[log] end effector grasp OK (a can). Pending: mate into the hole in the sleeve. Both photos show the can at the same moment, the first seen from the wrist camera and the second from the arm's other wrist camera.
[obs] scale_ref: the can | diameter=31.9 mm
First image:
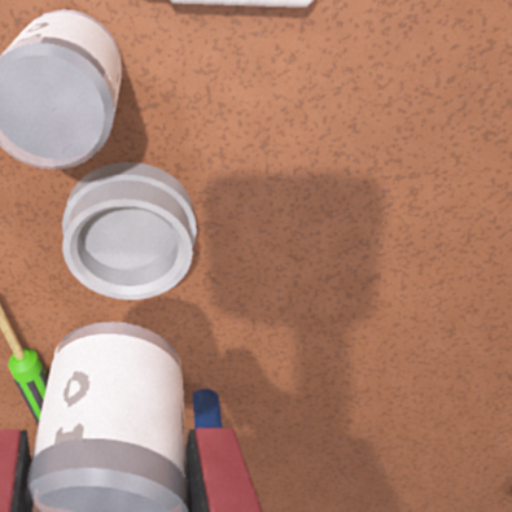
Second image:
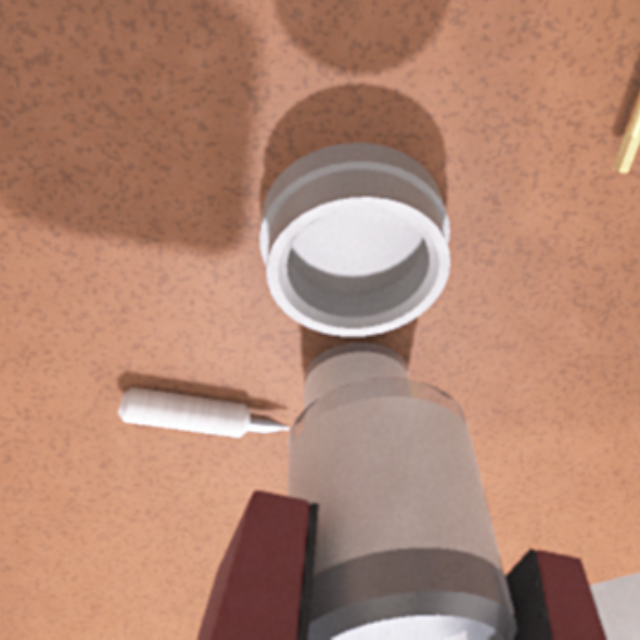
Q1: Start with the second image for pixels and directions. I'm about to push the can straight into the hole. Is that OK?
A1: Yes. It's lined up and straight, so guide it straight in.

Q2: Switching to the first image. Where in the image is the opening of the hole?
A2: [126, 253]

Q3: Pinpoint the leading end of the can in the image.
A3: [117, 359]

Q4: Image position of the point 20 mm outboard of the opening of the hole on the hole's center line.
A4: [123, 297]

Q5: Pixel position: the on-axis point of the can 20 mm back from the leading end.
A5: [111, 435]

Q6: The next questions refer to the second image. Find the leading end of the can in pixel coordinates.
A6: [377, 428]

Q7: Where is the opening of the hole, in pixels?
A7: [359, 272]

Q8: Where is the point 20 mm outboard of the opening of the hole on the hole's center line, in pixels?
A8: [366, 336]

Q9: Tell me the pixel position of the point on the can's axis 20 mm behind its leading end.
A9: [390, 538]

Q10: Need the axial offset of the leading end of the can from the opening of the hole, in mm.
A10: 42.1

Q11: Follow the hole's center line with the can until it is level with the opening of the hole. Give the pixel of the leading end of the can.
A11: [360, 272]

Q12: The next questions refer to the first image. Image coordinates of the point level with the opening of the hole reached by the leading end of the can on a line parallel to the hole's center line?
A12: [126, 253]
